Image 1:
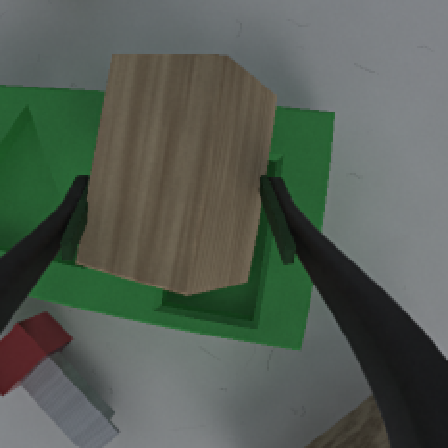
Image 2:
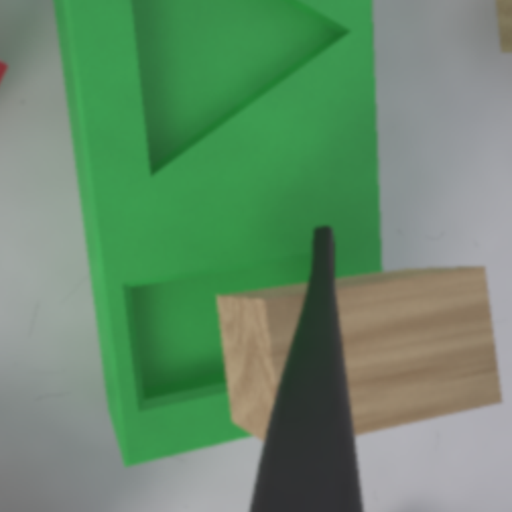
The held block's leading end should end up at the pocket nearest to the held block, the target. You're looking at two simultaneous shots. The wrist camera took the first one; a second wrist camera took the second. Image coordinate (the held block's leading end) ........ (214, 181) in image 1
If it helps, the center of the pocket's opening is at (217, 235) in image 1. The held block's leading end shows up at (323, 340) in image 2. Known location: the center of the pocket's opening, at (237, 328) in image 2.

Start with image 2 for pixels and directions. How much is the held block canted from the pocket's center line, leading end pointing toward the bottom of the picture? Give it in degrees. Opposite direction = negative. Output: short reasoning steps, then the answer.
Leading end at (323, 340)
30 mm back along its center line: (373, 350)
If it were straight, that would be at (374, 387)
The difference has a component of 35.1 px toward the top of the picture
At about 4.35 px/mm, that's 35.1 / 4.35 = 8.1 mm
Its back end leans asin(8.1 / 30) = 16° that way, so its leading end points toward the bottom of the picture
Final answer: +16
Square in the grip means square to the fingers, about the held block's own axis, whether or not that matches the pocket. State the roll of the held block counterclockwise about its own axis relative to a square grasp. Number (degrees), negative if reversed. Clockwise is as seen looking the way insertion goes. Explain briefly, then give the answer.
Across its leading end, its midline runs from (316, 283) to (330, 398)
Square in the fingers, that would run from (307, 285) to (339, 395)
So it's rolled about 10° clockwise
Final answer: -10
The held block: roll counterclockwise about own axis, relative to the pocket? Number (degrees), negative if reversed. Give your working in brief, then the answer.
Across its leading end, its midline runs from (316, 283) to (330, 398)
Matched to the pocket, that would run from (314, 283) to (332, 398)
So it's rolled about 2° clockwise
Final answer: -2
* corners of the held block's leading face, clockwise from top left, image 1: (183, 92), (275, 98), (246, 279), (156, 258)
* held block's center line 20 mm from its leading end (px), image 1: (183, 174)
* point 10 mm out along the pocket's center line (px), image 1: (213, 237)
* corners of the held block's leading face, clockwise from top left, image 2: (218, 297), (404, 270), (418, 380), (233, 418)
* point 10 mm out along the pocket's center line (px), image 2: (248, 340)
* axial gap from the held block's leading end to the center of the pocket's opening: 20.4 mm
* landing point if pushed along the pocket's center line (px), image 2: (295, 315)
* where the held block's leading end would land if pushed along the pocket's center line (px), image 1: (223, 184)
